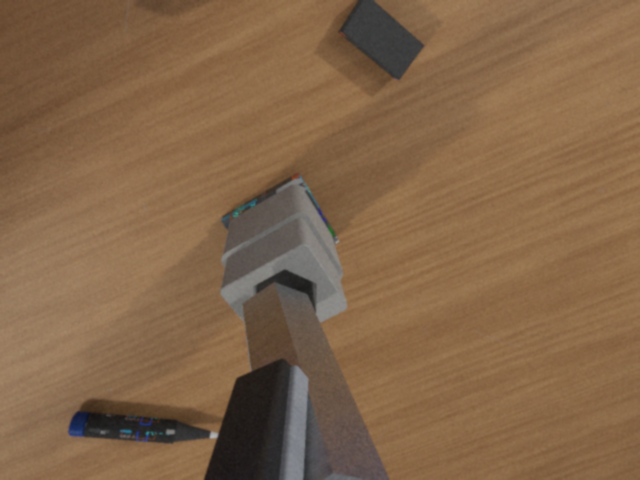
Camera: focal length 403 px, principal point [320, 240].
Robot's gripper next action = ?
Swing the held hexagonal piece's back end 8° left and 5° away from the camera, pivoting on its leading end. Shift the held hexagonal piece 3.3 mm right. Then slide it straight in.
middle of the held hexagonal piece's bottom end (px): [276, 315]
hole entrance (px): [285, 300]
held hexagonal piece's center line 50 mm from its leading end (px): [307, 427]
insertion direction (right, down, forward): [-0.11, -0.44, 0.89]
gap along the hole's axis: 8.4 mm
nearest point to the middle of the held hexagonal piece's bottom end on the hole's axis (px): [286, 314]
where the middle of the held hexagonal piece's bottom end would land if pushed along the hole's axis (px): [276, 300]
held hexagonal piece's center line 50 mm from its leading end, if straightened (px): [278, 444]
